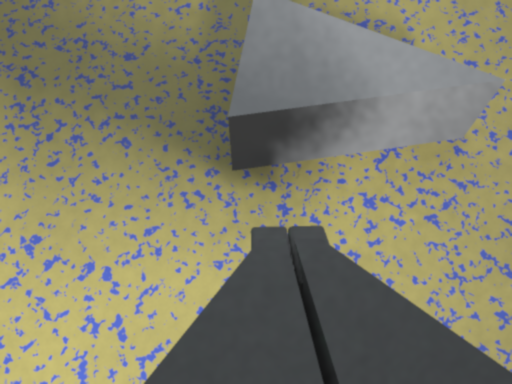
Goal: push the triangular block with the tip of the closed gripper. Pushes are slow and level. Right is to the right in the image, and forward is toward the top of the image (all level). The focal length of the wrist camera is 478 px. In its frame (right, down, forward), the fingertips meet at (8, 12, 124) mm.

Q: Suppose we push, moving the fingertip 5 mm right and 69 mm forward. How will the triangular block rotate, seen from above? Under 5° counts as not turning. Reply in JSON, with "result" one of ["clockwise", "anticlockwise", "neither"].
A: {"result": "clockwise"}
